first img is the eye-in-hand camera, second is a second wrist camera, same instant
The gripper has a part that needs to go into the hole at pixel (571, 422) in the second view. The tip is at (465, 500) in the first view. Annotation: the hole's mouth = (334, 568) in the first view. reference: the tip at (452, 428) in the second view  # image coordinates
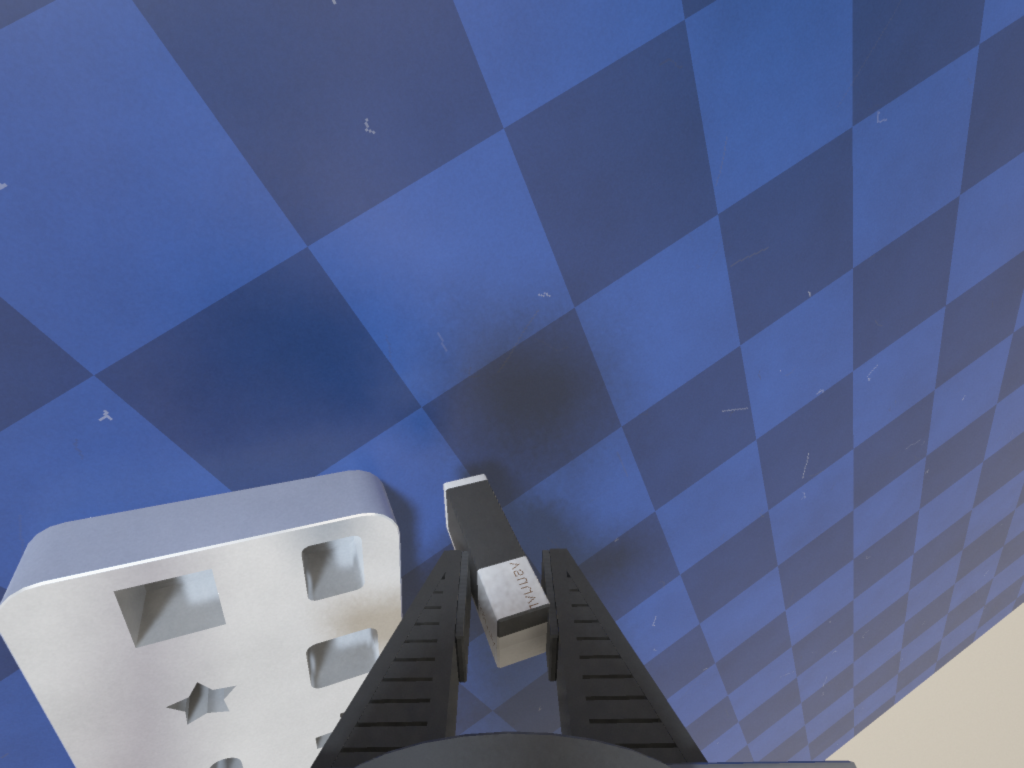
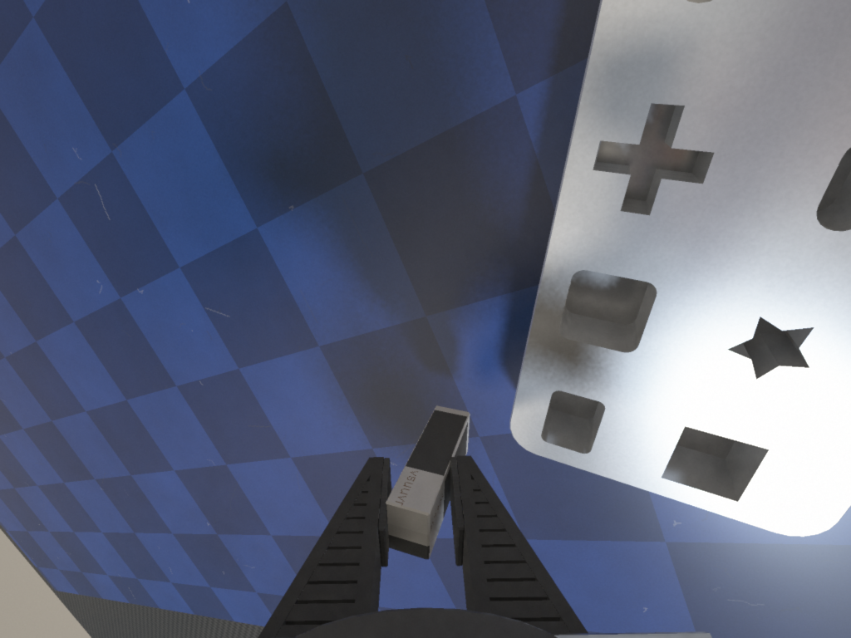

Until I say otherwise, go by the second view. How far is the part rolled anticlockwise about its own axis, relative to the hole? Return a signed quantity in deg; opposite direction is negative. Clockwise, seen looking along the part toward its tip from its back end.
+5
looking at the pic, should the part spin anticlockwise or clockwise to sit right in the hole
clockwise
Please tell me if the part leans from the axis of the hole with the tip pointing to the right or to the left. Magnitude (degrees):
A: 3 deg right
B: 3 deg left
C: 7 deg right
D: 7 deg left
B
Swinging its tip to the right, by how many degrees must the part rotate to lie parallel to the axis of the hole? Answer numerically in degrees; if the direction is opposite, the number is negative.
+3
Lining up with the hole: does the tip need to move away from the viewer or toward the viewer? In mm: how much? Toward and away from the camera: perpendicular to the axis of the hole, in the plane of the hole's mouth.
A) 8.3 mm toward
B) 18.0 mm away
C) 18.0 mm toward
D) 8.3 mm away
C
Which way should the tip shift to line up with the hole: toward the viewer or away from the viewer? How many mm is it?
18.0 mm toward
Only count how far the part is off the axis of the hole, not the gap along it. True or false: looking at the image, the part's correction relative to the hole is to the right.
True
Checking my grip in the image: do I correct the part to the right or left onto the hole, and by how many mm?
Right, 33.4 mm
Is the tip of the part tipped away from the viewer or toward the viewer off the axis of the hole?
away
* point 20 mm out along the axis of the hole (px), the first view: (346, 632)
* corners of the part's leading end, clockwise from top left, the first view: (444, 483), (483, 474), (484, 516), (447, 525)
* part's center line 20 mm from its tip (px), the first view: (488, 555)
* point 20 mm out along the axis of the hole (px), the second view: (564, 469)
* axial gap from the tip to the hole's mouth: 1.7 mm
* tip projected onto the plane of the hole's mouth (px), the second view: (453, 425)
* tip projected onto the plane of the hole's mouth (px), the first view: (462, 496)
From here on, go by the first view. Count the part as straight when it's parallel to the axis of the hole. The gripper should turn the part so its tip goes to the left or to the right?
So the tip goes to the left.
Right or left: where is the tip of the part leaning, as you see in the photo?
right
